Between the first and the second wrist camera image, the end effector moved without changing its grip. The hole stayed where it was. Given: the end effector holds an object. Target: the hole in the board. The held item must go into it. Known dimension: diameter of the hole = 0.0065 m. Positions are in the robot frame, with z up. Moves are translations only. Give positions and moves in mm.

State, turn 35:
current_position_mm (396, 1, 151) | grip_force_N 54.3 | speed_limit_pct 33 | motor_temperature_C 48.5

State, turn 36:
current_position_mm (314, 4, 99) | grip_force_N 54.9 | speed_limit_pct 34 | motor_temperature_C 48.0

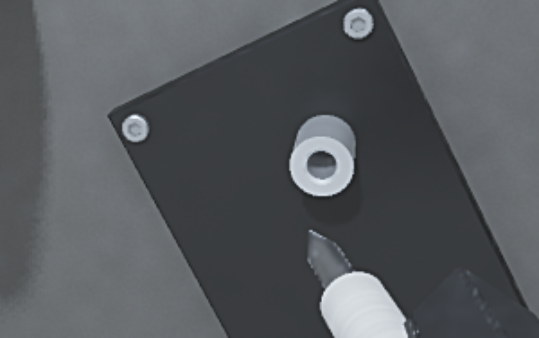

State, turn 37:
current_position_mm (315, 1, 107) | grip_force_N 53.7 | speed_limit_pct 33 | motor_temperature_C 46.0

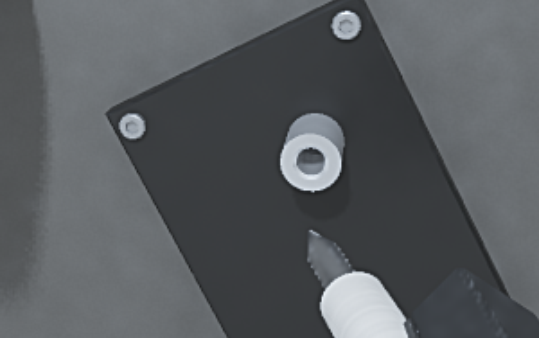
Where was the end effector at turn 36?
(314, 4, 99)
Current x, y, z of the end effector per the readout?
(315, 1, 107)
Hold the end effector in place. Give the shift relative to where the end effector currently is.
(0, 0, 0)
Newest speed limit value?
33%
